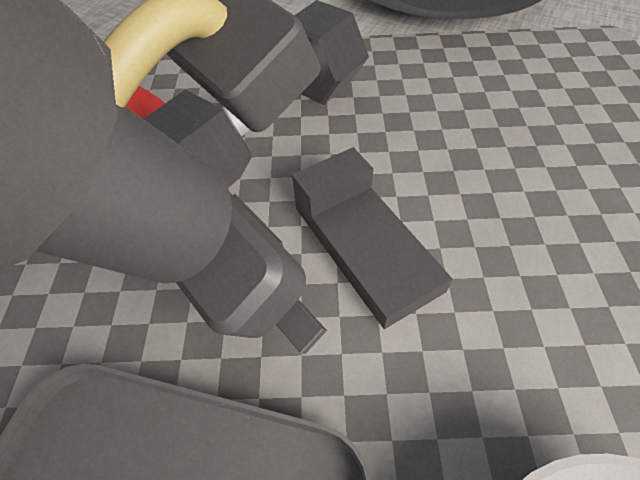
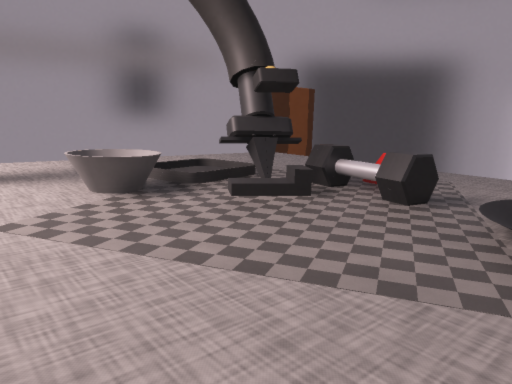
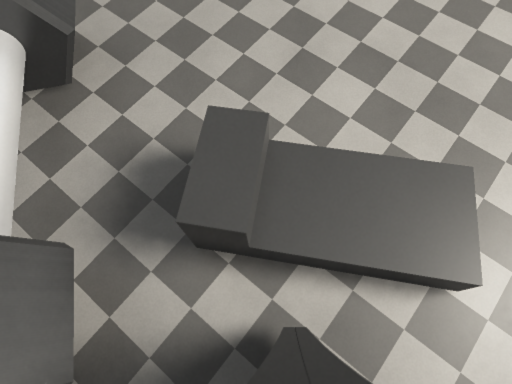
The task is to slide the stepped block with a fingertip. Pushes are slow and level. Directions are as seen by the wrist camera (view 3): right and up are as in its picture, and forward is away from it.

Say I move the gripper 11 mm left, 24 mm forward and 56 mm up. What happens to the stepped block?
It slides, and turns clockwise by about 30° (seen from above).

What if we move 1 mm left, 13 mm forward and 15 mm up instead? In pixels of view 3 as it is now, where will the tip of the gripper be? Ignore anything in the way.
(289, 296)
